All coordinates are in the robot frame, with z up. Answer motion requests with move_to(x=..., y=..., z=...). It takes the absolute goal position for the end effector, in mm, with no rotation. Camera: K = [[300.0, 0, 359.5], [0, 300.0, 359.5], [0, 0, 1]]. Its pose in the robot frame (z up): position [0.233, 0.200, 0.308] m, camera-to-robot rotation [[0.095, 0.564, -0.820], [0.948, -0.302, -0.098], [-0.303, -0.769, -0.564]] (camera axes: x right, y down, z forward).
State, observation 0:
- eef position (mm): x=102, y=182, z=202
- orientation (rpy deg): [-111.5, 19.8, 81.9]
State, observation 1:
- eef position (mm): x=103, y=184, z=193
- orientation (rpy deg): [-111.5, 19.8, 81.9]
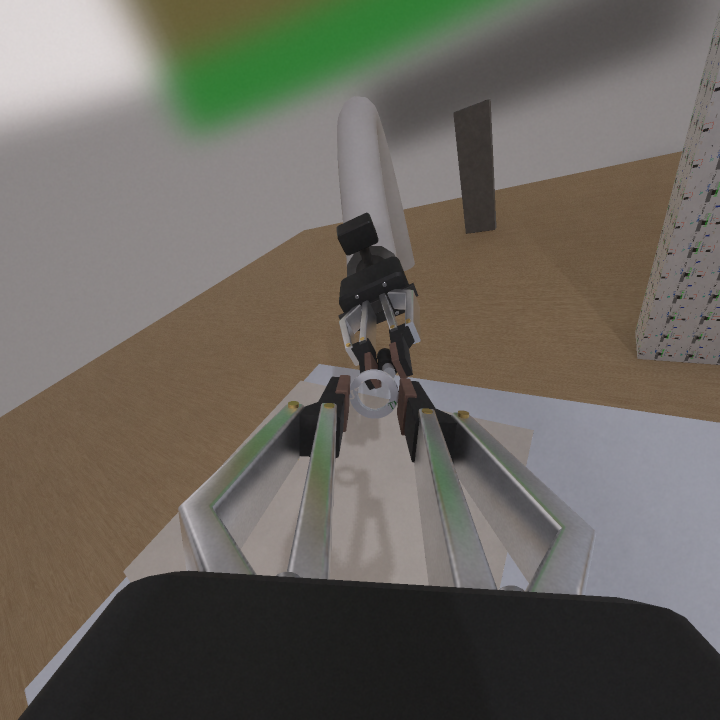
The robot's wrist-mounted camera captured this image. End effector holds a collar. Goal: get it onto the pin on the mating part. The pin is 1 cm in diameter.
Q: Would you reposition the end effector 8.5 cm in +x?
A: move_to(x=188, y=184, z=193)
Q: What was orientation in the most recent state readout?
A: [-111.5, 19.8, 81.9]
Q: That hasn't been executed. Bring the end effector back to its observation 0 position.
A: move_to(x=102, y=182, z=202)
